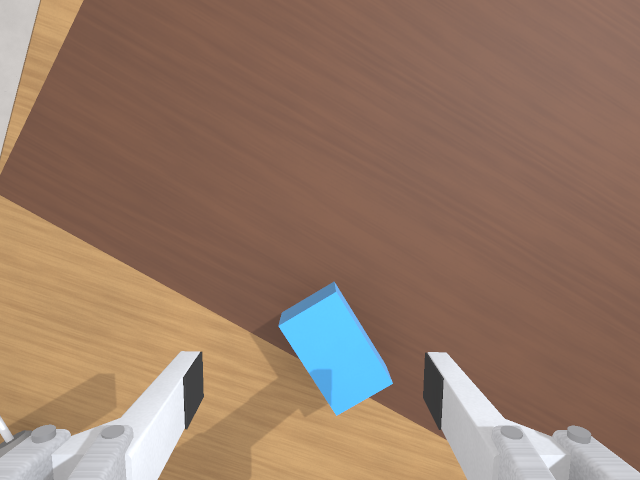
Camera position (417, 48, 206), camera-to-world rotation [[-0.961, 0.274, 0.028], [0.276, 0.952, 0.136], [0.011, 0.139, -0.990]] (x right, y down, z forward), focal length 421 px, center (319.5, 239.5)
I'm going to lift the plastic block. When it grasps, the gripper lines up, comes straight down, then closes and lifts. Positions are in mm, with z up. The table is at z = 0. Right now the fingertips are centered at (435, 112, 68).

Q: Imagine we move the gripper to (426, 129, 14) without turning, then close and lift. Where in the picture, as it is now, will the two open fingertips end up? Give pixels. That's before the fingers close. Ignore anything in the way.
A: (264, 349) and (423, 350)

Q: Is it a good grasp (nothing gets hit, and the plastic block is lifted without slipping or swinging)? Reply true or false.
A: true

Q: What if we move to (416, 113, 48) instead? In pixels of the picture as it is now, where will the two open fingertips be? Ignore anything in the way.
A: (265, 339) and (459, 339)

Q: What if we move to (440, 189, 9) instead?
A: (272, 462) and (421, 462)

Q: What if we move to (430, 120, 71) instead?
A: (223, 394) and (445, 394)

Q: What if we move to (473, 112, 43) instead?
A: (131, 370) and (319, 370)

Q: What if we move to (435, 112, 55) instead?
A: (212, 358) and (414, 359)
